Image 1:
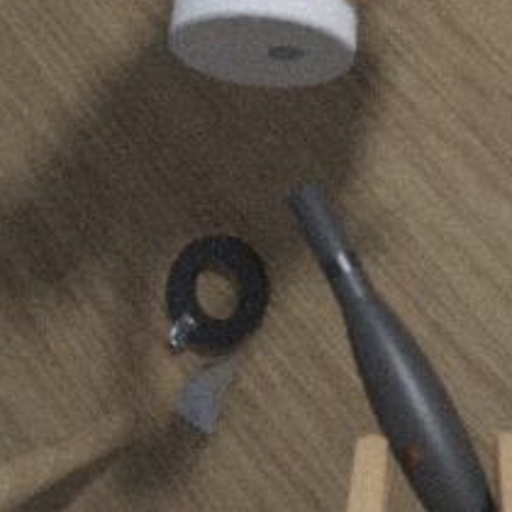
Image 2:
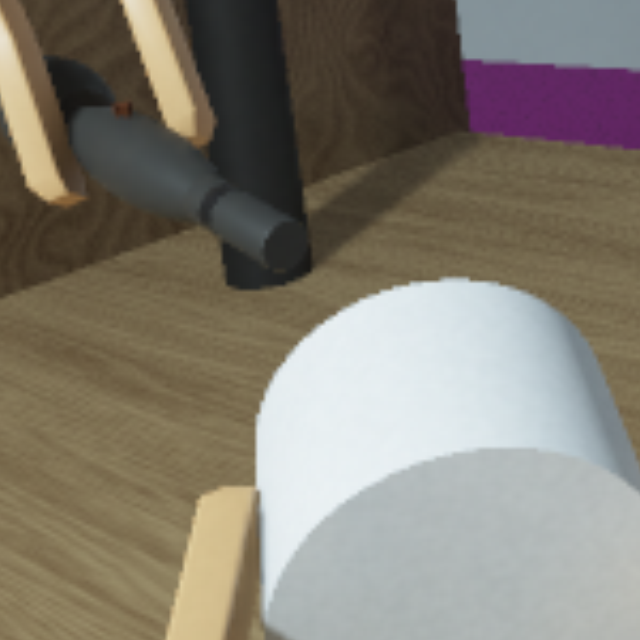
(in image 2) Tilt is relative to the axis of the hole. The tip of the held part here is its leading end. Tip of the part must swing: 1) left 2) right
1

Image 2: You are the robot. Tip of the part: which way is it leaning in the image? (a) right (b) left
a

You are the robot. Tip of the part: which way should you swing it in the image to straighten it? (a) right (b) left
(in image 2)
b

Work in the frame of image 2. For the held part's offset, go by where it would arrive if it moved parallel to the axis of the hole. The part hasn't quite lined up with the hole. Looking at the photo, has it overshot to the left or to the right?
It has overshot to the left.

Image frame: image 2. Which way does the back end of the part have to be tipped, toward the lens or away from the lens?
Toward the lens

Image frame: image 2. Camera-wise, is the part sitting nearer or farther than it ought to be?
nearer

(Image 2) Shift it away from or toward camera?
Away
